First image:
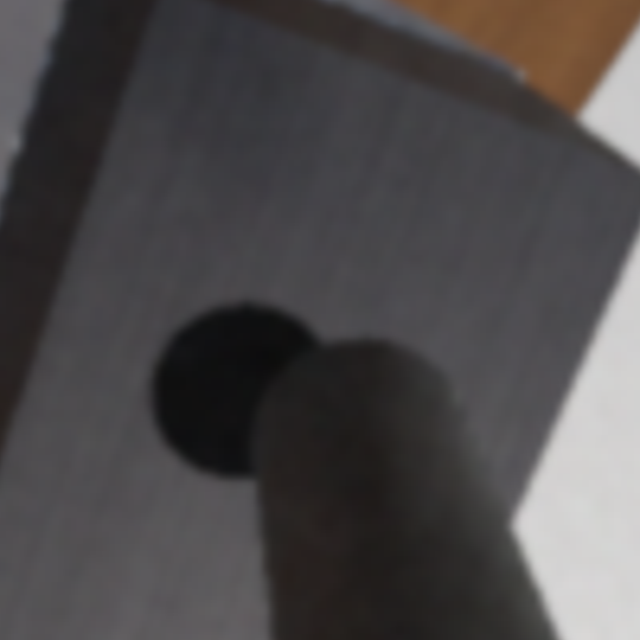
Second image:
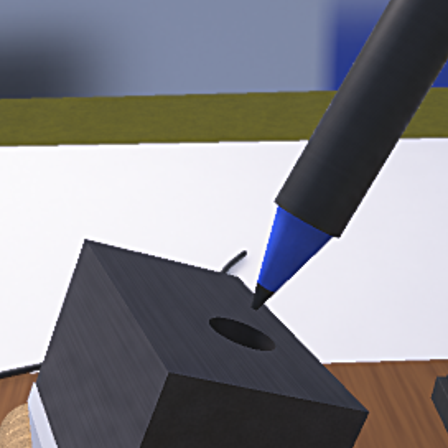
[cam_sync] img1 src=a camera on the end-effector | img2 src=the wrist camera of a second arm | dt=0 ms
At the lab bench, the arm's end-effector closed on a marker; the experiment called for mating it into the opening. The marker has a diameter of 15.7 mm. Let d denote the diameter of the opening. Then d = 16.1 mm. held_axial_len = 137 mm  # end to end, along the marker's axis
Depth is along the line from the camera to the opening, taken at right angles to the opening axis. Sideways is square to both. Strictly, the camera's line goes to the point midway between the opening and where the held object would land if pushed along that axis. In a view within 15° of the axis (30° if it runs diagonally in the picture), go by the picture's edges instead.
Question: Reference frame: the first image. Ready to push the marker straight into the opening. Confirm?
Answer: No. Swing the marker's tail end 6 degrees right and 7 degrees to the far side, pivoting on its leading end. Move the marker 8 mm left and 2 mm to the far side. Then push it straight in.
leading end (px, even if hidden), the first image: [341, 361]
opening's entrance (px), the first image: [244, 393]
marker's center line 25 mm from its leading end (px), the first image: [365, 457]
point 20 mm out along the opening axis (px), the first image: [290, 480]
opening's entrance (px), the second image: [242, 333]
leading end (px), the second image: [253, 308]
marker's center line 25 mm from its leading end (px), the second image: [313, 207]
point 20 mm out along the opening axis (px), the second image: [275, 253]
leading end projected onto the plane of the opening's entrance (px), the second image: [238, 344]
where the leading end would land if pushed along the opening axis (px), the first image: [318, 327]
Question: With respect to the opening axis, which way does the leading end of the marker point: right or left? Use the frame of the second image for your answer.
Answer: left
